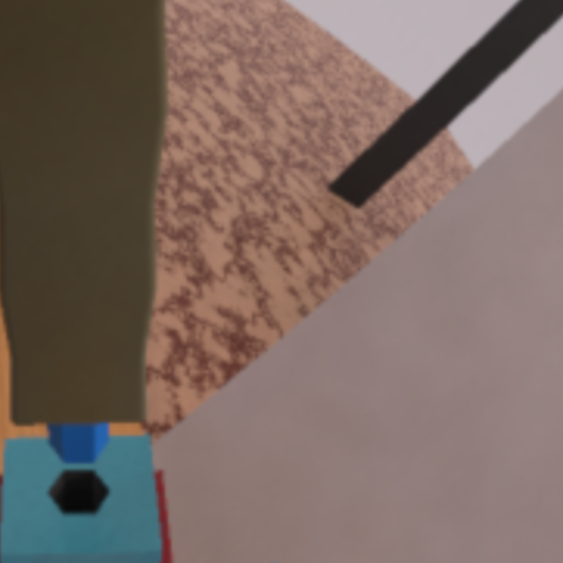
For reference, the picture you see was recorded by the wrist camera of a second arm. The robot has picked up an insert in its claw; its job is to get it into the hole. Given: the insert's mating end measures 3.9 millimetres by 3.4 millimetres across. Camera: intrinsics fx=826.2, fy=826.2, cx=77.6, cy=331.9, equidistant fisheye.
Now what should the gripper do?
It's lined up and straight, so guide it straight in.

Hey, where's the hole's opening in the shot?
(79, 491)

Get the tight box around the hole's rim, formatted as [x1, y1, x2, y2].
[48, 469, 109, 514]

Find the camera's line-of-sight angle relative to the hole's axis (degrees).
36°

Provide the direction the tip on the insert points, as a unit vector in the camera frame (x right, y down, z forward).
[0.01, 0.73, 0.68]

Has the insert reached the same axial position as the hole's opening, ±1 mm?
No

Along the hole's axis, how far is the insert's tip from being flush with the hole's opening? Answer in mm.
5.2 mm

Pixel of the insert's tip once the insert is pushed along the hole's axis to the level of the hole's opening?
(79, 491)
